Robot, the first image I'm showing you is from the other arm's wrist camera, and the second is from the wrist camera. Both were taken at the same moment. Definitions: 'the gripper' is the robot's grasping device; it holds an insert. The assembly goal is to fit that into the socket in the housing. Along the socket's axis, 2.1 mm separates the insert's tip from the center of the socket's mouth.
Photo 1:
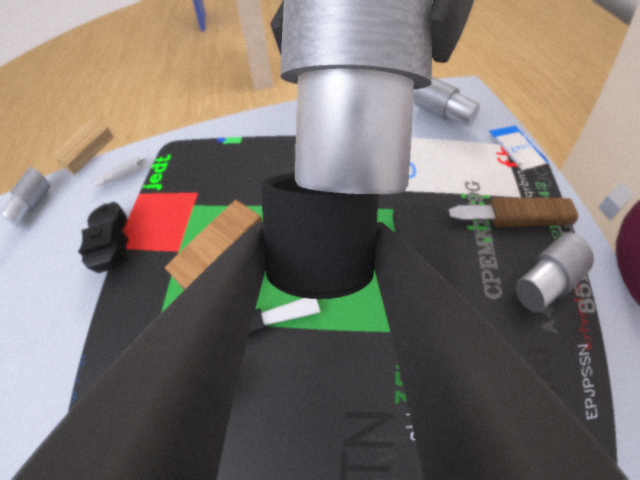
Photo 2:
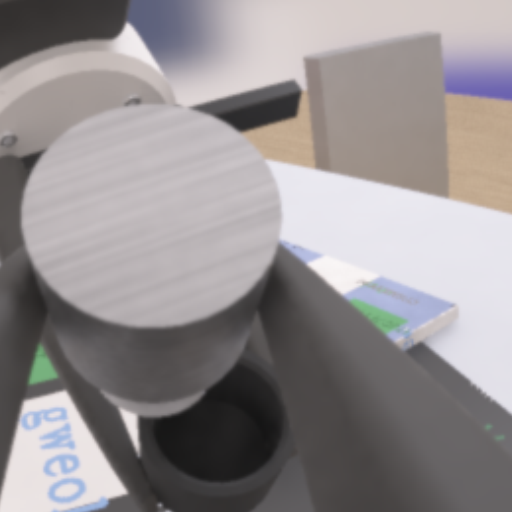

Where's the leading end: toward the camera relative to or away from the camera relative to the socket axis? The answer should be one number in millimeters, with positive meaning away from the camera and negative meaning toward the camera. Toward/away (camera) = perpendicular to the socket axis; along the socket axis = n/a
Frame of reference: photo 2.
+10.4
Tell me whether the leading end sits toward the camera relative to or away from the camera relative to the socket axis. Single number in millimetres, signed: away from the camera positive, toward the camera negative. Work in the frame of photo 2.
+10.4
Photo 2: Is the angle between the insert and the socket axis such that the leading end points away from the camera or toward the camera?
away
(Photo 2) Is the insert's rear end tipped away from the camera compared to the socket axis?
no
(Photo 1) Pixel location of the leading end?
[351, 185]
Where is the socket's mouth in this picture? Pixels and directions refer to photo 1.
[320, 181]
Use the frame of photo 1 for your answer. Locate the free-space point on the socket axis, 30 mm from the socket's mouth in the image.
[320, 64]
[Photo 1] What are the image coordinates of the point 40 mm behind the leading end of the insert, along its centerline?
[357, 6]
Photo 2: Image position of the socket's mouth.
[218, 417]
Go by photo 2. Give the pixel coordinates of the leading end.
[153, 355]
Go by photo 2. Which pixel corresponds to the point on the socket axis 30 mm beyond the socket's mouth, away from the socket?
[234, 347]
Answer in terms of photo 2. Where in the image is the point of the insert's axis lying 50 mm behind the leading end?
[152, 221]
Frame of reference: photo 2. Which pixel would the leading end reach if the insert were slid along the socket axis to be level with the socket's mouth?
[153, 360]
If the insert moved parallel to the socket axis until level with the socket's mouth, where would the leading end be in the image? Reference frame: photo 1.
[351, 195]
